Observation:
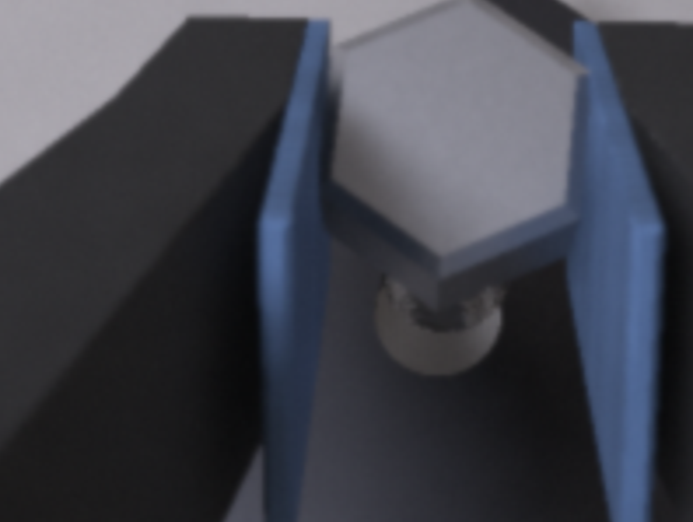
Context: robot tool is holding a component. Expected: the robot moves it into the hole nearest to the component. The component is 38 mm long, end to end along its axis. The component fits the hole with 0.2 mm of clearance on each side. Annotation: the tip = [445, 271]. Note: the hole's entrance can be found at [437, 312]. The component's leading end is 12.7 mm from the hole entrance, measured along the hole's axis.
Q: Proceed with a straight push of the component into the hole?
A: Yes. It's lined up and straight, so slide it straight in.
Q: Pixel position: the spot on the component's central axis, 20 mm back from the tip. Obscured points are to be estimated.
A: [449, 203]
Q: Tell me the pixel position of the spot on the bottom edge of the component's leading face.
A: [445, 333]
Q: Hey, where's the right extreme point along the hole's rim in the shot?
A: [500, 312]
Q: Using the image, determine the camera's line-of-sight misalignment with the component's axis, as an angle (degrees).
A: 13
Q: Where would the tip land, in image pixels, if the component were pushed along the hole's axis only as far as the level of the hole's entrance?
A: [443, 306]
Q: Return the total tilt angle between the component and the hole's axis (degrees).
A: 0
